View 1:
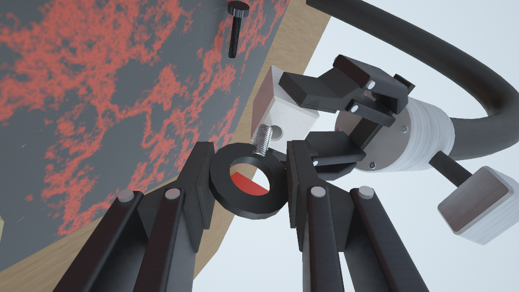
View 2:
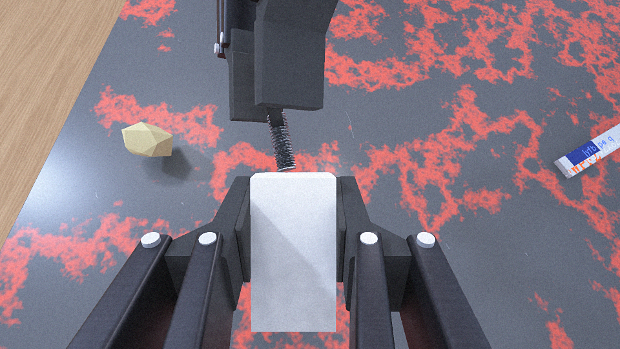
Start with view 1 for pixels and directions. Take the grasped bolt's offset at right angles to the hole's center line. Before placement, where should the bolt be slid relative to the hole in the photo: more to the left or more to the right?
It should be slid more to the right.
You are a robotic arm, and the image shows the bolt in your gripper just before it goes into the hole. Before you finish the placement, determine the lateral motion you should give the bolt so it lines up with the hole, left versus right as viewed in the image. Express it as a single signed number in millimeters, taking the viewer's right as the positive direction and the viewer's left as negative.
+4.5 mm
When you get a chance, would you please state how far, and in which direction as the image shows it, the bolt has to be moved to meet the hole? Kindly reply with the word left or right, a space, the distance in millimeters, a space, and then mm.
right 4.5 mm
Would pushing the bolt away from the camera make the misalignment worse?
No
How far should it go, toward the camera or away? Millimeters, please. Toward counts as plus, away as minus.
-2.7 mm
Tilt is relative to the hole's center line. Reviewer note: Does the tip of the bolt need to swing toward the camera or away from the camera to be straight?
The tip needs to swing 7° away from the camera.
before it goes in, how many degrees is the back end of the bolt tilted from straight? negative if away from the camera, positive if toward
-7°
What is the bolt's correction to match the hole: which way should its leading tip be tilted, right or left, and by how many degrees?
Left, 11 degrees
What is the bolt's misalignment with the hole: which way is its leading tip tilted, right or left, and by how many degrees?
Right, 11 degrees
